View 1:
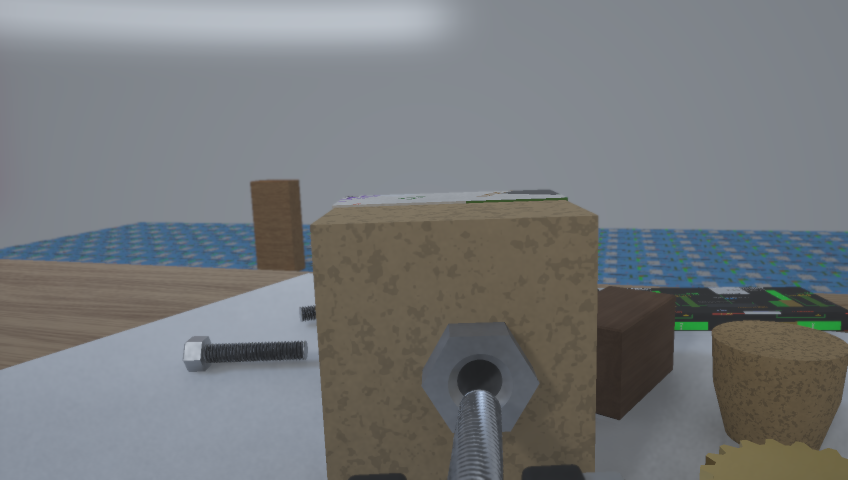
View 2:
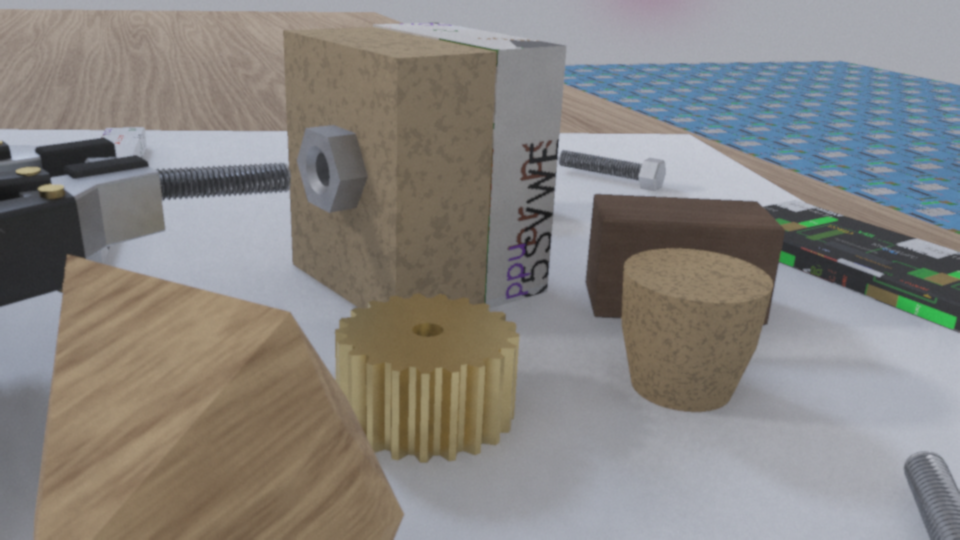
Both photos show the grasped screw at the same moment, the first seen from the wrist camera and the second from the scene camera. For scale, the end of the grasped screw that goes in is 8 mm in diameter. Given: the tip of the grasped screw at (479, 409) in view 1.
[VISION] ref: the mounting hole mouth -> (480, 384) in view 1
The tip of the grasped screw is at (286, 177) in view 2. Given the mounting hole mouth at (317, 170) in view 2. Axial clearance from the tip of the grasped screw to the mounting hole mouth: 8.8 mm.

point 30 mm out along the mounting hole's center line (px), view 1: (496, 468)
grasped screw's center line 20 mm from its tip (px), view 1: (476, 462)
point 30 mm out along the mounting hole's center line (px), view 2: (208, 186)
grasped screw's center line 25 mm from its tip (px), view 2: (188, 183)
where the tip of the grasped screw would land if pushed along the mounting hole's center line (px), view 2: (316, 172)
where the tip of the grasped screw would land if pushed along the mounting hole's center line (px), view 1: (476, 389)

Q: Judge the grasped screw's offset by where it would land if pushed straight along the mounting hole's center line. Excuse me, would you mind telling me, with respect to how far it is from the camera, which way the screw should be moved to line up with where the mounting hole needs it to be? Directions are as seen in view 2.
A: Nearer the camera

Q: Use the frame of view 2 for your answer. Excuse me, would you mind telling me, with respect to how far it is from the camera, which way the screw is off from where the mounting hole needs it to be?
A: Too far from the camera

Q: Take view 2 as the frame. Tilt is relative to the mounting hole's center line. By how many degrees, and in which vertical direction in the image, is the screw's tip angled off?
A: 5° down

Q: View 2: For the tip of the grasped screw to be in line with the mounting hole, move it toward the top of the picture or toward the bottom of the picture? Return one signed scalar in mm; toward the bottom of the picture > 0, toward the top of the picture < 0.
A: -0.6

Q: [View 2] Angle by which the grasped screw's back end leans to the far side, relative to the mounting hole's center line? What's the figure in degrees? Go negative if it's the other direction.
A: 4

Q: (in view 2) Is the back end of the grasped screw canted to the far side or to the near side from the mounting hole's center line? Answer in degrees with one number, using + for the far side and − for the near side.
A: 4

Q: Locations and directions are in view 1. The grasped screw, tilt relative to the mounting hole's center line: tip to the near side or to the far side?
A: far side

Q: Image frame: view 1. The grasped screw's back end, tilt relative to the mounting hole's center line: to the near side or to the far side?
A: near side
